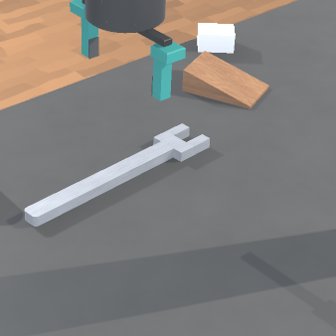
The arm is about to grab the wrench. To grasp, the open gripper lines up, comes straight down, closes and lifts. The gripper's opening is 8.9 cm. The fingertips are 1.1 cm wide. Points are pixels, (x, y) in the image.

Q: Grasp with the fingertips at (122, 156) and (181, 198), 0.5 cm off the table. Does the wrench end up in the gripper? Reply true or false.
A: true
